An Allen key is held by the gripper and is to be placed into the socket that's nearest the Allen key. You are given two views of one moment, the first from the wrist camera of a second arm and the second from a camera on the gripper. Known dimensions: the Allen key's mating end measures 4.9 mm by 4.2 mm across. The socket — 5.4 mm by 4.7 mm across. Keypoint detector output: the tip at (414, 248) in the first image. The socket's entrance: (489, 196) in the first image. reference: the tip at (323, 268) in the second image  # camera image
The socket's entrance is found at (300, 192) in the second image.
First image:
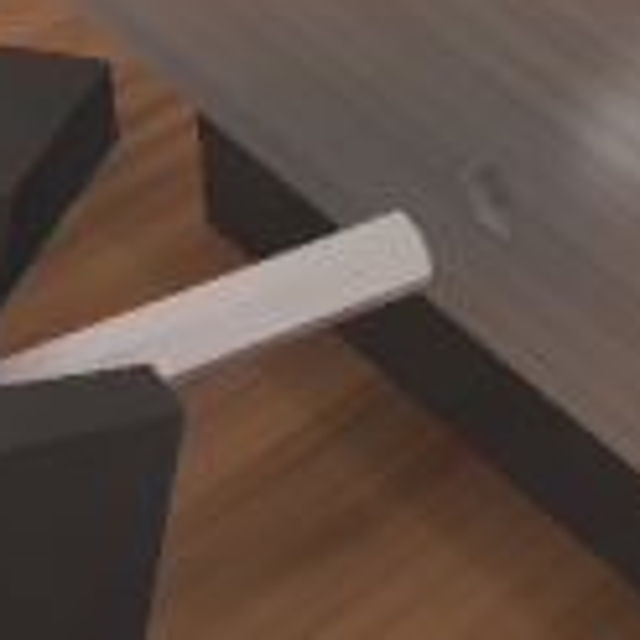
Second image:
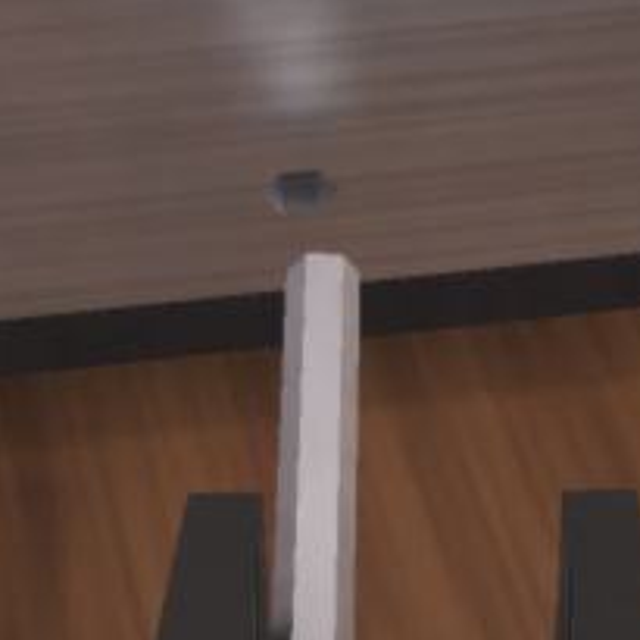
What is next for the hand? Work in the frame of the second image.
Swing the Allen key's rear end 7° right, pivoting on its tip. Twist it 4° counterclockwise, as seen from its rear end. Move the Allen key 1 mm left. Then push it straight in.
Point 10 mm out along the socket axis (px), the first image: (347, 260)
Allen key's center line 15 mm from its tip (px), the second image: (317, 476)
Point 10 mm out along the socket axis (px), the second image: (312, 316)
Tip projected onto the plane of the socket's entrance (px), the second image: (315, 193)
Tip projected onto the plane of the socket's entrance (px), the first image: (500, 209)
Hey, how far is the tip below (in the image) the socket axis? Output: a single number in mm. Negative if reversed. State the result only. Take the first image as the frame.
1
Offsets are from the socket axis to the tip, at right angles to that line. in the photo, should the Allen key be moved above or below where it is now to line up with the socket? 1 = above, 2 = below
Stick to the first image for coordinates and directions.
1
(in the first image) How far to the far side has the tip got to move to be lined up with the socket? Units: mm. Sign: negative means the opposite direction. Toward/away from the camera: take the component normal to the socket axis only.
1
